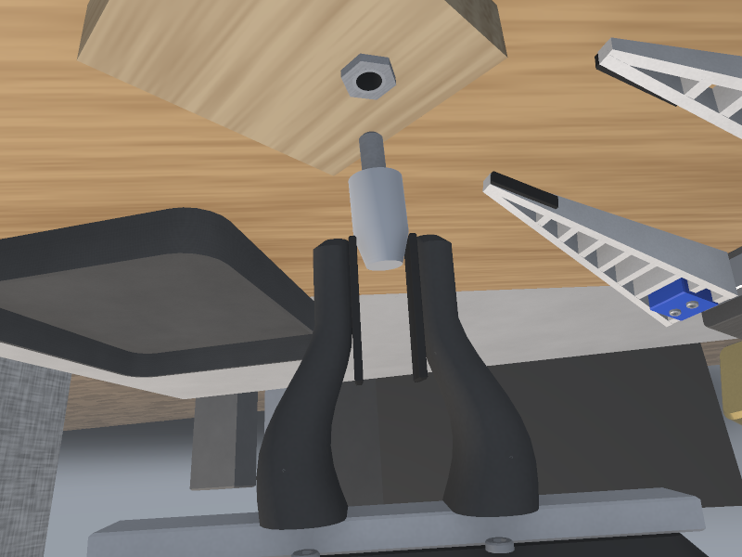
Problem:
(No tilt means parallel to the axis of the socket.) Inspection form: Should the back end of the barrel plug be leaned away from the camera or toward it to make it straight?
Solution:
The back end should be leaned 7° toward the camera.
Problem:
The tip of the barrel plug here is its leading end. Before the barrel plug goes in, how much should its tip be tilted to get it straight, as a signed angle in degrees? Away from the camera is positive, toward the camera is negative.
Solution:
+7°
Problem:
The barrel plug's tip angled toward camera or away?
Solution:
toward
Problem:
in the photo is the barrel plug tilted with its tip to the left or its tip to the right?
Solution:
left
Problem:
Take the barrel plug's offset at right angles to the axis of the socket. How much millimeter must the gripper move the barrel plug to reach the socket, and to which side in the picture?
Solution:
0.6 mm to the right
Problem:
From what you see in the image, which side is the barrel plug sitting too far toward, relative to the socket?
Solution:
The left
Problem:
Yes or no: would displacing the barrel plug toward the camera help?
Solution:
Yes
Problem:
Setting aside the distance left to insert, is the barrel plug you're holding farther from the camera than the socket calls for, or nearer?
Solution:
Farther
